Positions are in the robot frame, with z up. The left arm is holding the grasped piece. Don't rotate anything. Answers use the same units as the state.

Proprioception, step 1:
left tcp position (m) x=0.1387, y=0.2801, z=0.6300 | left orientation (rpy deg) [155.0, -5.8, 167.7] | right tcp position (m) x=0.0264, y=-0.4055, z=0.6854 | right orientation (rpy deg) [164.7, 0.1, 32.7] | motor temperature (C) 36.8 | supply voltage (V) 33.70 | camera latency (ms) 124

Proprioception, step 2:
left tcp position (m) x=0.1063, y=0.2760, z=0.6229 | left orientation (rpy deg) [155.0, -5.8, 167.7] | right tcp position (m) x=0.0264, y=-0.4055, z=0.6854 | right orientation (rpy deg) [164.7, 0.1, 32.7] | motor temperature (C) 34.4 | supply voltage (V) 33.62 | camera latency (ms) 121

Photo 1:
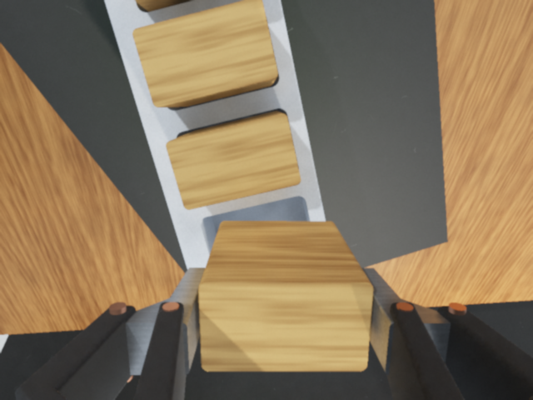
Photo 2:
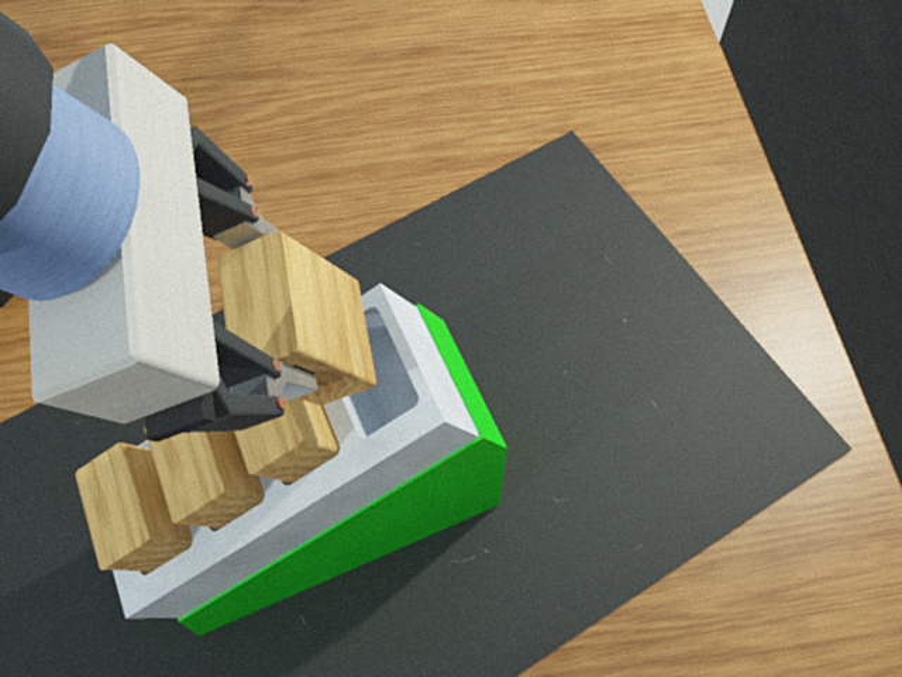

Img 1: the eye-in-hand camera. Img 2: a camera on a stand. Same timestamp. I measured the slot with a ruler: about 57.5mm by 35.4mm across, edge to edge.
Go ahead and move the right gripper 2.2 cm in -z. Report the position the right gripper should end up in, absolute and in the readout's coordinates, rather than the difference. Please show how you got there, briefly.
Now at x=0.0264, y=-0.4055, z=0.6854
Move by x=0.0000, y=0.0000, z=-0.0220
x: 0.0264 + 0.0000 = 0.0264
y: -0.4055 + 0.0000 = -0.4055
z: 0.6854 - 0.0220 = 0.6634
Answer: x=0.0264, y=-0.4055, z=0.6634
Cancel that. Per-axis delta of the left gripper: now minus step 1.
x=-0.0324, y=-0.0041, z=-0.0071
